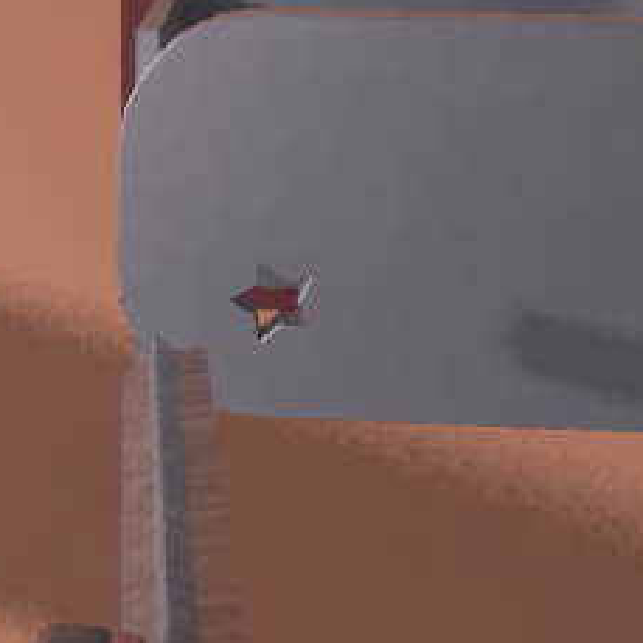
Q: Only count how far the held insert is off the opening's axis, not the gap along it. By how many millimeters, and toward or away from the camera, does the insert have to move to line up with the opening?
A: 7 mm away from the camera.
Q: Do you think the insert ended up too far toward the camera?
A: Yes
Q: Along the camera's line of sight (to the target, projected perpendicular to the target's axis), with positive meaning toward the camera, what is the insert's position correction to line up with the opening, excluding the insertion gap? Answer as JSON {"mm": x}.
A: {"mm": -7}
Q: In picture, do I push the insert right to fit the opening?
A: Yes
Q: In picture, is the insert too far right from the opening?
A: No
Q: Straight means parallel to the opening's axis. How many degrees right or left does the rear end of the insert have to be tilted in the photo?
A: 8° left.
